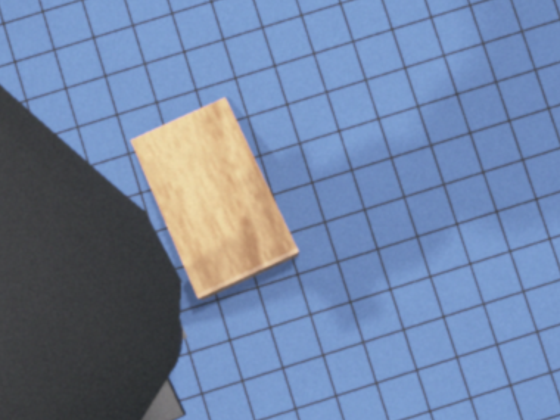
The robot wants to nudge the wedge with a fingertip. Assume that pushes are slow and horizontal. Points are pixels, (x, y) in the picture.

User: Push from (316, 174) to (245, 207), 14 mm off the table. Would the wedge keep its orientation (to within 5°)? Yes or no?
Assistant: Yes
